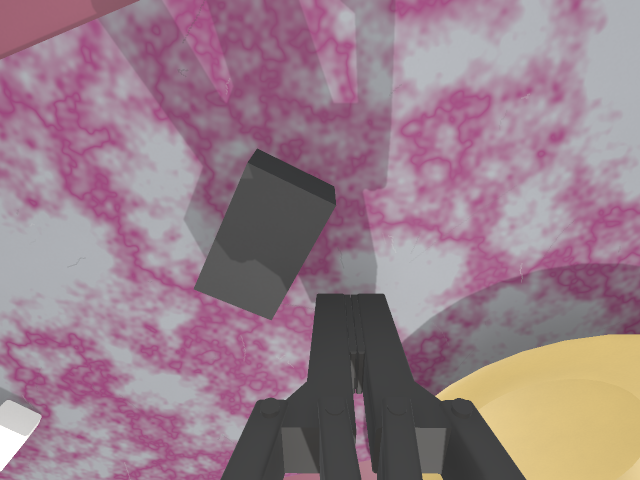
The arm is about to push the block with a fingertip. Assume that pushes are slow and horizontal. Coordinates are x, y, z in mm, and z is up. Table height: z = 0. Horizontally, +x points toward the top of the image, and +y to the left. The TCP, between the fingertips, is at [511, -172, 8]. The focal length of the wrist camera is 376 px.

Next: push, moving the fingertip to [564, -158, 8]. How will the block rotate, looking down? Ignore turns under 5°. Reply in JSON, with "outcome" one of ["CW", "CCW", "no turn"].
{"outcome": "CCW"}

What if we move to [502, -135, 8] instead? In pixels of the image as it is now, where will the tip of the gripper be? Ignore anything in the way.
[250, 332]

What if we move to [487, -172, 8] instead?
[347, 362]

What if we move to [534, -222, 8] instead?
[499, 257]
